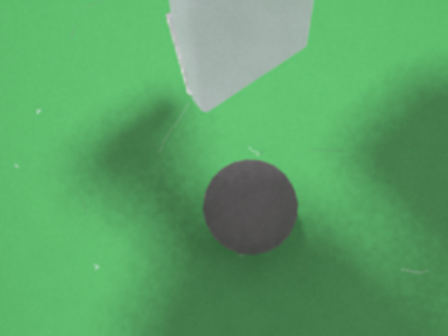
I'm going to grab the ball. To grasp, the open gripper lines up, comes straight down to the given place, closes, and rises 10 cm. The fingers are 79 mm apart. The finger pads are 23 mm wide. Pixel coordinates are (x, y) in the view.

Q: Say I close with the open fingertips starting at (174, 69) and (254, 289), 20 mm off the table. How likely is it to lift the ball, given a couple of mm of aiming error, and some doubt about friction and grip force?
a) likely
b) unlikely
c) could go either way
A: c
